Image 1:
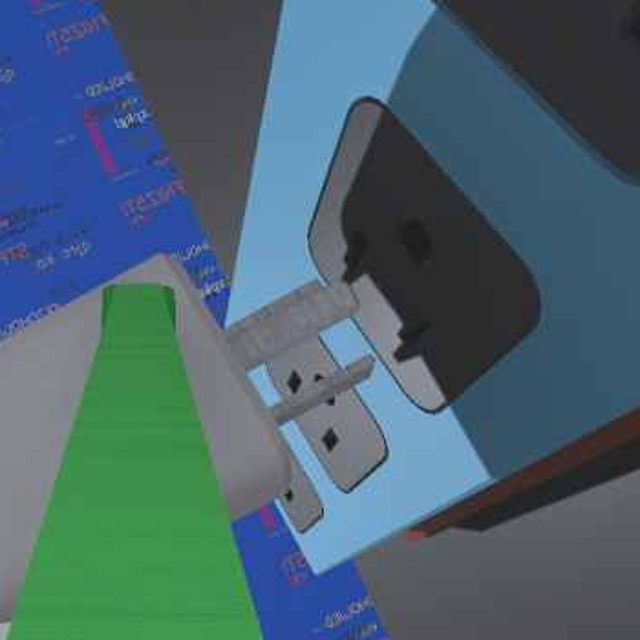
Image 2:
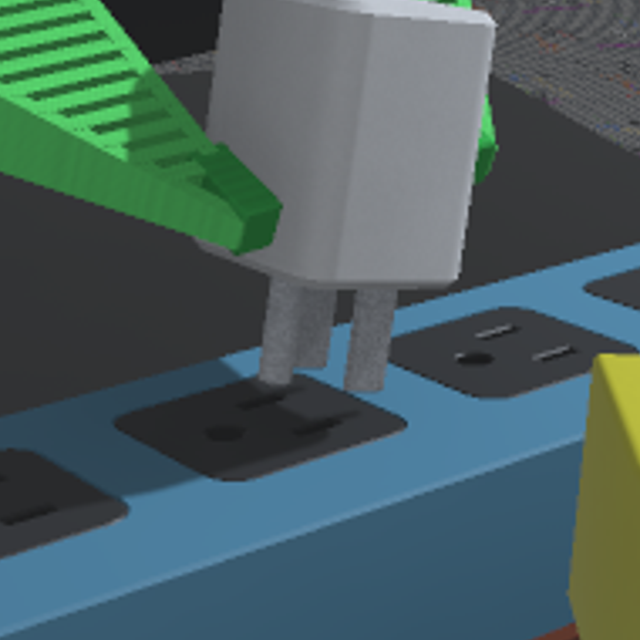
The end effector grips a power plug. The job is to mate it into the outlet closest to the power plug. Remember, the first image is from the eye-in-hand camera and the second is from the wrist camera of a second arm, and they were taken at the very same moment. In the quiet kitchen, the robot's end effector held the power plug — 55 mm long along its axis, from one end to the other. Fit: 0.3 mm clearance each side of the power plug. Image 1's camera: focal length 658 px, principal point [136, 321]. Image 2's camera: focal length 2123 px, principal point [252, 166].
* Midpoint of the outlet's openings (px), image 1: [396, 268]
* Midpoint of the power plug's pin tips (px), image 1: [347, 312]
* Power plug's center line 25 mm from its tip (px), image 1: [179, 403]
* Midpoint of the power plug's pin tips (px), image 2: [306, 380]
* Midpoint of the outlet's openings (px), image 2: [259, 422]
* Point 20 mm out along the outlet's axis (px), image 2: [256, 286]
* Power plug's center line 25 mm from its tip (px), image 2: [331, 208]
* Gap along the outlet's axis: 4.3 mm
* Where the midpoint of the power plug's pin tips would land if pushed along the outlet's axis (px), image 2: [306, 409]
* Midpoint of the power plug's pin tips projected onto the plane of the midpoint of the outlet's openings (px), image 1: [375, 299]
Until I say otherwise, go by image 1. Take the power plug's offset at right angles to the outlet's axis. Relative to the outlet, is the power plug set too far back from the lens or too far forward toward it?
Too far back from the lens, 7.9 mm.
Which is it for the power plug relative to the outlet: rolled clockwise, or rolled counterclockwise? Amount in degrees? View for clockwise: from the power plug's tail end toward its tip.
0.5 degrees counterclockwise
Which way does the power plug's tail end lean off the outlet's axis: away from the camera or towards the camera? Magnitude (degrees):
10.7 degrees away
